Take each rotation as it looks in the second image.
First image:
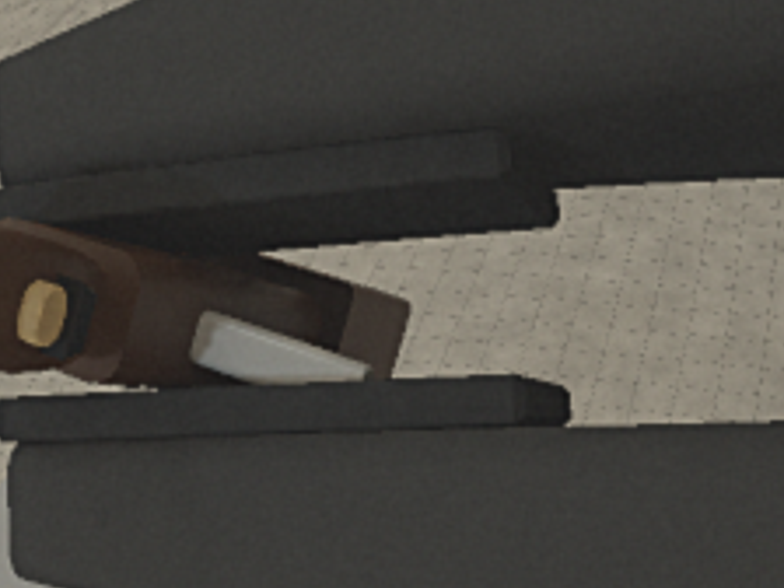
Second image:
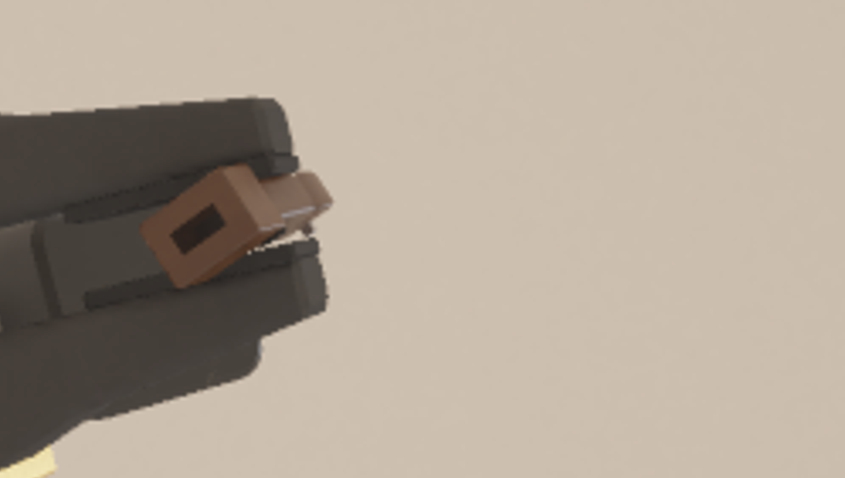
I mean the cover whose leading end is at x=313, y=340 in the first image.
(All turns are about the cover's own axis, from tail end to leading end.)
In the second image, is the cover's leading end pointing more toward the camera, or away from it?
Toward
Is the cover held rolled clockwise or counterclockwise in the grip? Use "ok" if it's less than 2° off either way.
Counterclockwise
